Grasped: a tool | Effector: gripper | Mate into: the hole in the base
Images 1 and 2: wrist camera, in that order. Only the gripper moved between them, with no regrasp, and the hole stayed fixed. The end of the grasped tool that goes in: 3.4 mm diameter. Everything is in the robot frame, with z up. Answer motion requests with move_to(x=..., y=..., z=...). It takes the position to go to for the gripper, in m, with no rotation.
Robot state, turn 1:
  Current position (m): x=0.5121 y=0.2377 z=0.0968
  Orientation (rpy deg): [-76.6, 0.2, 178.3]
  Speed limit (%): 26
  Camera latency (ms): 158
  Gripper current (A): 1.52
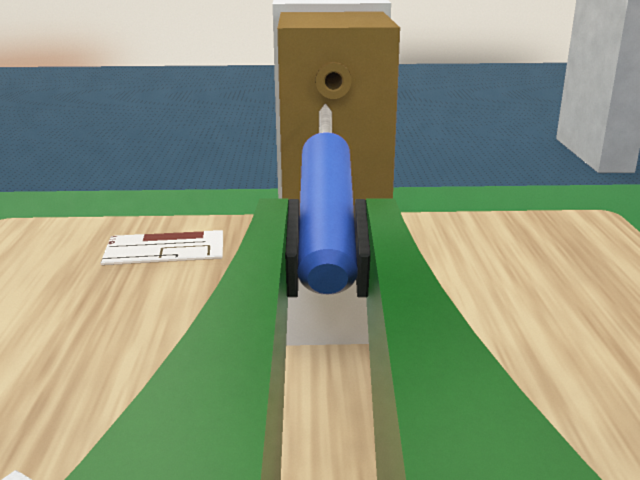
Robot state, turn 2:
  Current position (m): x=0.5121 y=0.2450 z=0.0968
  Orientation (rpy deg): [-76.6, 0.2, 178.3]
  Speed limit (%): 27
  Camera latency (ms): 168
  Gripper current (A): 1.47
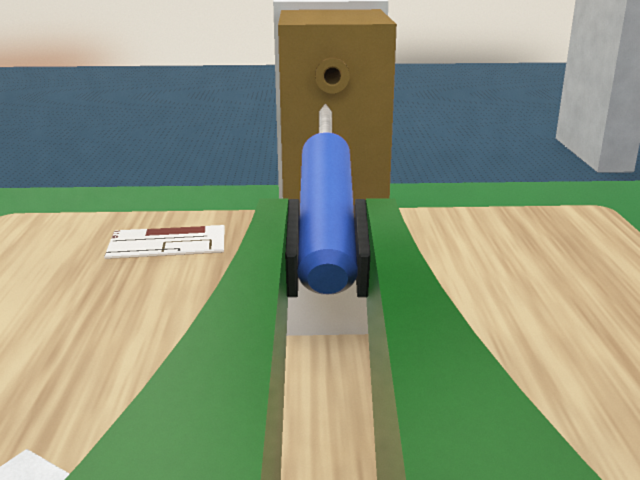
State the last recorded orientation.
[-76.6, 0.2, 178.3]

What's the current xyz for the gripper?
x=0.5121 y=0.2450 z=0.0968
